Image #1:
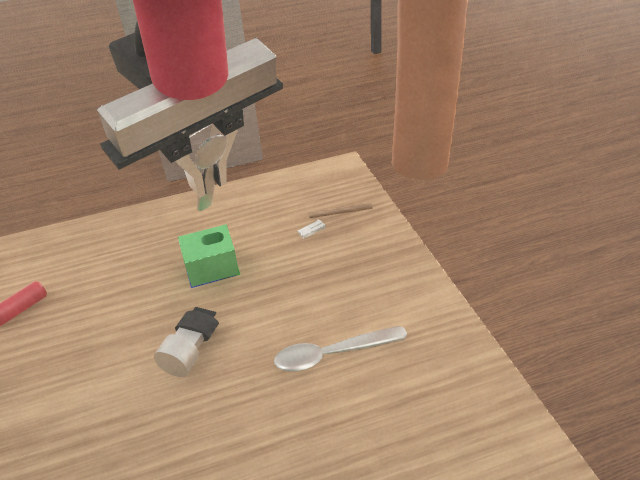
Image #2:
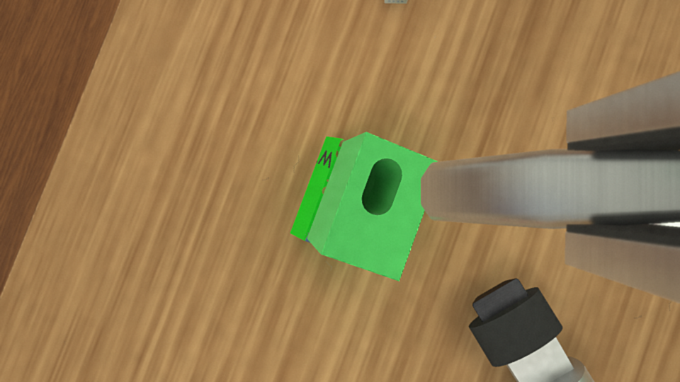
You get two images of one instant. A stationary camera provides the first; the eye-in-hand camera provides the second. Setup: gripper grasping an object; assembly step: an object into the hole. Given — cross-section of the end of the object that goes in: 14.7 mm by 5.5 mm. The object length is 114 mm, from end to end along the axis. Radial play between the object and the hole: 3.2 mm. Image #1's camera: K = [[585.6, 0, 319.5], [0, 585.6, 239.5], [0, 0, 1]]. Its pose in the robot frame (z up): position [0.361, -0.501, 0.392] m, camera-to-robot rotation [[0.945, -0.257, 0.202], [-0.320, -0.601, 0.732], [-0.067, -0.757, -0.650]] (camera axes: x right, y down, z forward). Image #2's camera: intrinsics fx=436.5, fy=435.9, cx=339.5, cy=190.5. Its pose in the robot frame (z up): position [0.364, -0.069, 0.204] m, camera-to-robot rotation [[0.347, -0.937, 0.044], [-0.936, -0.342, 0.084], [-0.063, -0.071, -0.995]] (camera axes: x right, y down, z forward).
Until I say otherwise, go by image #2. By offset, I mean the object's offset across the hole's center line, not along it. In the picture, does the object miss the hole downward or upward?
It misses downward in the picture.
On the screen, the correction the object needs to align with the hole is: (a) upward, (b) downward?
(a) upward
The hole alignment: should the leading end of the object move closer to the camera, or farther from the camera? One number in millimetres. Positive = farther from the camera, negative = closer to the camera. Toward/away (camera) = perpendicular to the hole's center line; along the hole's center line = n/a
1.8
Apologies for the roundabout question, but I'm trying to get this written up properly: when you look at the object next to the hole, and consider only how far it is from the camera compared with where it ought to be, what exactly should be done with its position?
Move it farther from the camera
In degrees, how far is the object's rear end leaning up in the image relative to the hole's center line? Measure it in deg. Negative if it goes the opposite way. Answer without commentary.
3.1
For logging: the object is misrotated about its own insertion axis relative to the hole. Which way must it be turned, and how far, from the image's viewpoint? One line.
clockwise 19.6 degrees
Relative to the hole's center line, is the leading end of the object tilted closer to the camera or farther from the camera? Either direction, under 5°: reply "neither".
Closer
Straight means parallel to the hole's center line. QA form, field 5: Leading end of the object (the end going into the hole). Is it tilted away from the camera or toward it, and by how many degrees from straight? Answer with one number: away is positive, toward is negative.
-16.4°
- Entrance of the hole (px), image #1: (212, 238)
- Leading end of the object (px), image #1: (204, 207)
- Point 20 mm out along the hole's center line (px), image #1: (209, 225)
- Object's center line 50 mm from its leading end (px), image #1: (207, 180)
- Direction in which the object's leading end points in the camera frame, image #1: [-0.23, 0.38, 0.90]
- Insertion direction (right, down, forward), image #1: [-0.02, 0.57, 0.82]
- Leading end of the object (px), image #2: (425, 191)
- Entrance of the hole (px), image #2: (382, 186)
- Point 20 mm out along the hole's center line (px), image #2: (400, 187)
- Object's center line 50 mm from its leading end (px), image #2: (629, 187)
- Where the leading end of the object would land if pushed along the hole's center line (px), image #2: (377, 188)
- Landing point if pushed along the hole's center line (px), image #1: (211, 237)
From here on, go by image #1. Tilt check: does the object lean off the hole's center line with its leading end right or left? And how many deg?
Left, 8.4°
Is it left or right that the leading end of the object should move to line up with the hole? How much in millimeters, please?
Right, 1.2 mm
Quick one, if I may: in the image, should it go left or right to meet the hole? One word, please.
right
